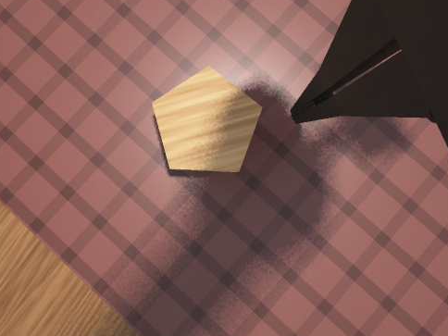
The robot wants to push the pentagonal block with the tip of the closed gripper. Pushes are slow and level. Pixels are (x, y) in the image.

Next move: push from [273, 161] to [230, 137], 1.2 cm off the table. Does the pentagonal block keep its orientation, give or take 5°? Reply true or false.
true
